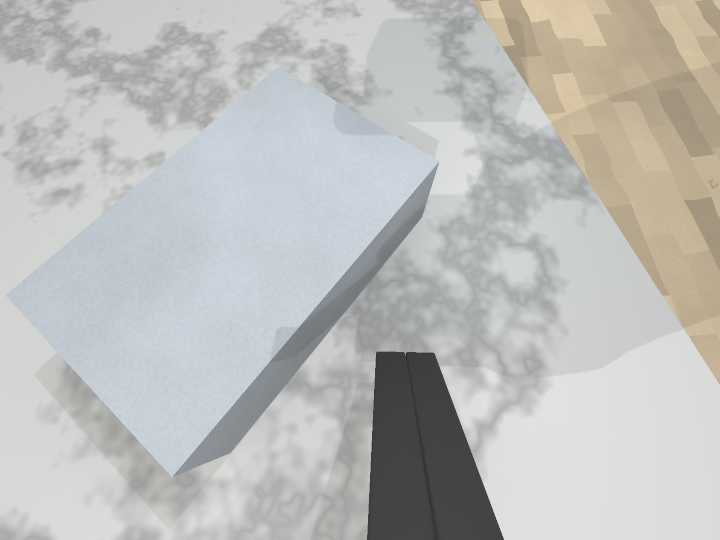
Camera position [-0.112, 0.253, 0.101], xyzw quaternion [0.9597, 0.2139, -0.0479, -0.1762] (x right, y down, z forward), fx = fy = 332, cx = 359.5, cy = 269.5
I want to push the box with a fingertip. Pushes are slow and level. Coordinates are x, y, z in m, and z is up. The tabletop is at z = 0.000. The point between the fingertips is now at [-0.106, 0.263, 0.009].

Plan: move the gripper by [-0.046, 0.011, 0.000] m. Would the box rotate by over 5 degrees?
No.

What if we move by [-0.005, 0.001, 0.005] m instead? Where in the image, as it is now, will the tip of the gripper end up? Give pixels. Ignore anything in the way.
[390, 356]

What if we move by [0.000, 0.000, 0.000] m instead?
[403, 370]

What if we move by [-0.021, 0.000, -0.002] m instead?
[335, 338]
